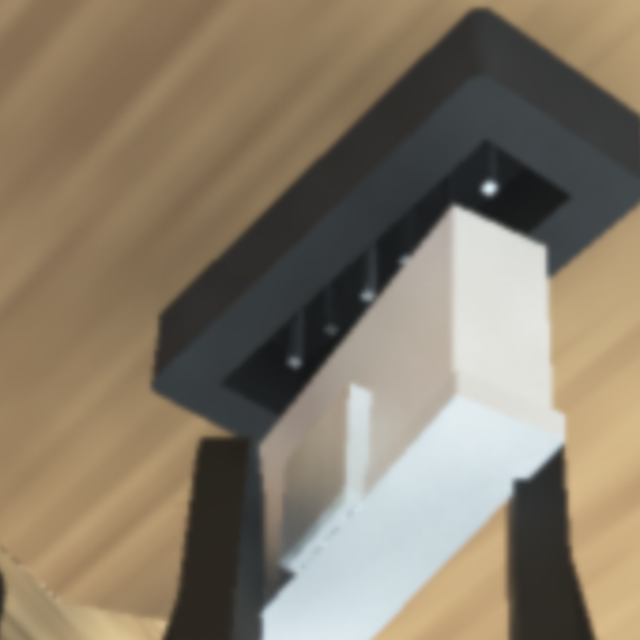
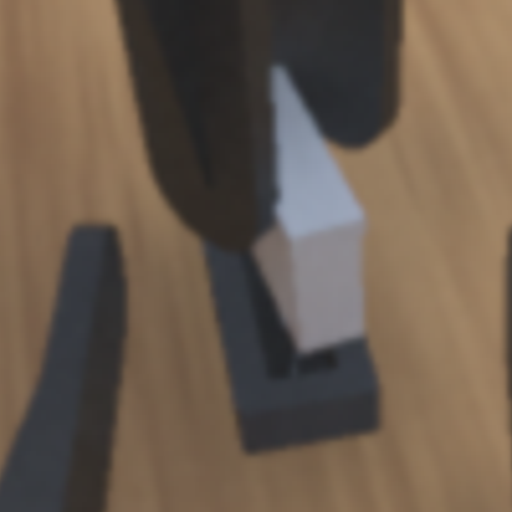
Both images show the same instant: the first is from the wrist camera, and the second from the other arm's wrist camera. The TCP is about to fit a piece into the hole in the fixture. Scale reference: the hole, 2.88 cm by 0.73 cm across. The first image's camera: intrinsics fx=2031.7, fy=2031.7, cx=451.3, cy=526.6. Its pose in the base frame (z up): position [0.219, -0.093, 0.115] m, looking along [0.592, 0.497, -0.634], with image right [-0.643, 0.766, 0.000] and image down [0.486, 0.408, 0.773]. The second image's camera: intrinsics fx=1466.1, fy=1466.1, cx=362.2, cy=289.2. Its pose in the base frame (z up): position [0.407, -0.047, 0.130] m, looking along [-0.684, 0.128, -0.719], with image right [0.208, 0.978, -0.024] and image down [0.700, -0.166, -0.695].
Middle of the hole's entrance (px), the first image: [387, 294]
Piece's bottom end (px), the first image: [385, 359]
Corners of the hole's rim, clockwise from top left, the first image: [218, 383], [486, 138], [573, 196], [302, 428]
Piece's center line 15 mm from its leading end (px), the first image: [380, 535]
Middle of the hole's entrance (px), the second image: [279, 277]
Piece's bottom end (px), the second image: [287, 253]
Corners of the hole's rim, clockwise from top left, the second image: [227, 196], [289, 186], [338, 368], [268, 381]
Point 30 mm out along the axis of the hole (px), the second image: [259, 54]
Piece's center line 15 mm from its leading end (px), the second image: [278, 145]
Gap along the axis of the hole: 4.6 mm
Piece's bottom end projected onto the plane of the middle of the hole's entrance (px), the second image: [290, 283]
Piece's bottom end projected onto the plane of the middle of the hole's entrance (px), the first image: [387, 310]
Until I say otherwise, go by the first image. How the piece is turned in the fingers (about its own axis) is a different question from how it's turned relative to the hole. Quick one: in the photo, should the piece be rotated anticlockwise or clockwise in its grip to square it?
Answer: It should be rotated anticlockwise in its grip.
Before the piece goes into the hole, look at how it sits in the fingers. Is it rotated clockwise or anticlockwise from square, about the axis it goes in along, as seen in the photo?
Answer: It's rotated clockwise from square.
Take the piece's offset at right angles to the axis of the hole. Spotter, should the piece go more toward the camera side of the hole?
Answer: Yes
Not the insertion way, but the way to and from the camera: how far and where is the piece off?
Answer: 1.5 mm too far from the camera
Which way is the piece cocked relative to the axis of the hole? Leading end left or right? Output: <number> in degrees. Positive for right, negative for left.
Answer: 0
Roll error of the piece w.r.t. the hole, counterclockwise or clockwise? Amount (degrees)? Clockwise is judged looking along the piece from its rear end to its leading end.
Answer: Counterclockwise, 9 deg
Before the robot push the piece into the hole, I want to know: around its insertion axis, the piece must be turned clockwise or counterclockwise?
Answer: Clockwise
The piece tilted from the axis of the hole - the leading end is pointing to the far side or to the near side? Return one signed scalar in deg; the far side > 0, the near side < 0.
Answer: 0
